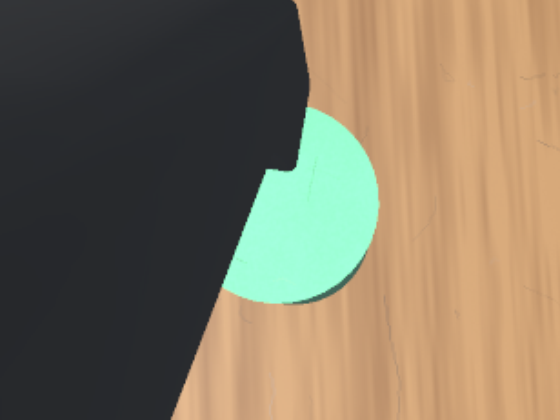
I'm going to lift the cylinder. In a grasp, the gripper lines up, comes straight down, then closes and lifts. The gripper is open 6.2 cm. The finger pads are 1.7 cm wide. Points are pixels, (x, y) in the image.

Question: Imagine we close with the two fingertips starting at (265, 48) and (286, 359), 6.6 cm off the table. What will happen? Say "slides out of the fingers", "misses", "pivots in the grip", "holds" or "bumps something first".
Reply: holds
